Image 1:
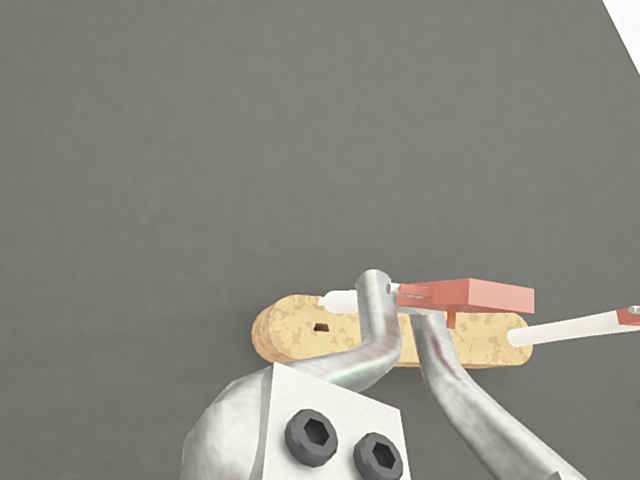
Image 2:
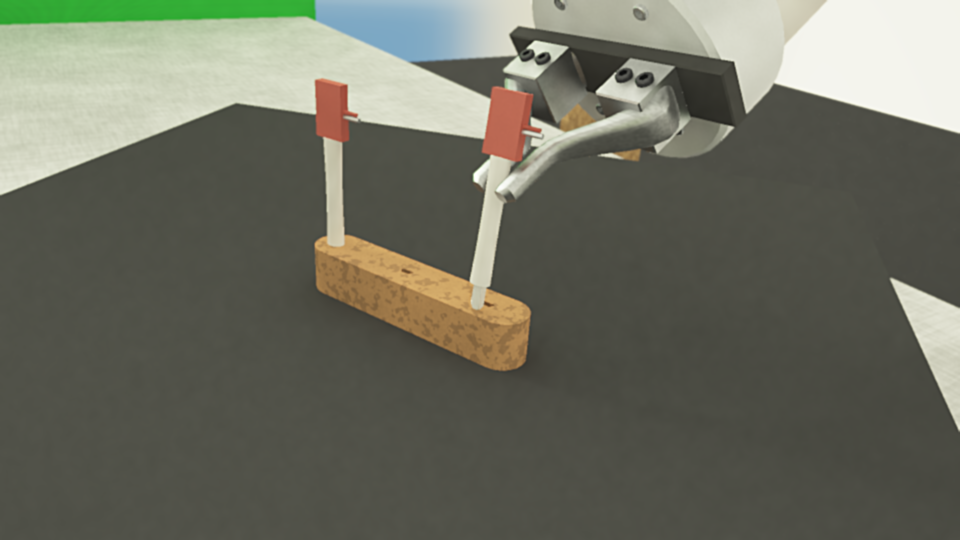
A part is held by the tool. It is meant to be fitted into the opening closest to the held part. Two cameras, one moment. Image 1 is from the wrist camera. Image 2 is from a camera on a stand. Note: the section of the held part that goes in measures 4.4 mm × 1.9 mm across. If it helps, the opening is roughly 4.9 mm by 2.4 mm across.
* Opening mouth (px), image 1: [321, 327]
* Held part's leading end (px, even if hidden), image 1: [322, 302]
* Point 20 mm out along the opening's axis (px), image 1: [353, 315]
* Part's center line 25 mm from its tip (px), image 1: [363, 301]
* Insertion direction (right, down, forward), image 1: [-0.38, 0.30, 0.87]
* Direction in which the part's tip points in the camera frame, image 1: [-0.38, 0.14, 0.92]
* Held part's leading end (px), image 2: [475, 308]
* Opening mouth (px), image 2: [486, 304]
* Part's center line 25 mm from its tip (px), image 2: [488, 235]
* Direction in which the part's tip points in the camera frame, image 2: [-0.16, 0.93, 0.32]
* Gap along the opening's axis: 1.3 mm
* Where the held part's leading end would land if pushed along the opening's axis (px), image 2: [475, 311]
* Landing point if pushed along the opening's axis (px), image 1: [320, 303]
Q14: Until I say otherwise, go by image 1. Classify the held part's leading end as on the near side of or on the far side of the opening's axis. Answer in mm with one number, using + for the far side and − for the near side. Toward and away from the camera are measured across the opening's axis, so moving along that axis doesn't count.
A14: 2.7
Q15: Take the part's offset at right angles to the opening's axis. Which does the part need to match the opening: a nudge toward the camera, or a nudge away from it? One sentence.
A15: It needs a nudge toward the camera.
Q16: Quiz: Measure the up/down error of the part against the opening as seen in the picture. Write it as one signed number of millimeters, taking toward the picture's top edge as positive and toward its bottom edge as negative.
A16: +6.2 mm
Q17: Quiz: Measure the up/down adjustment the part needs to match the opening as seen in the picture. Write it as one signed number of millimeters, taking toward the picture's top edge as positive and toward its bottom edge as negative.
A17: -6.2 mm
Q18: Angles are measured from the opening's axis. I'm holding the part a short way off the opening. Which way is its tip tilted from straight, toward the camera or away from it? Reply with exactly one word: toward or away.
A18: away
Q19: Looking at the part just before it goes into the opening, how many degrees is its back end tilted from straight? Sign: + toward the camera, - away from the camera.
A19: +4.1°
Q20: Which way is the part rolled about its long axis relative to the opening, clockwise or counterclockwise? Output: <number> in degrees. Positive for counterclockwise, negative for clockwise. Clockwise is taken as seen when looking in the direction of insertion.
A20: -2.6
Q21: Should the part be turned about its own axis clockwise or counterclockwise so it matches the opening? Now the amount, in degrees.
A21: 2.6 degrees counterclockwise
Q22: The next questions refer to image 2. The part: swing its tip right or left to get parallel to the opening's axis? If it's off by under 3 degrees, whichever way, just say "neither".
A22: Right
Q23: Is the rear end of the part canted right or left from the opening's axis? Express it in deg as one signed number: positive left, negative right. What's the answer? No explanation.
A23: -5.4
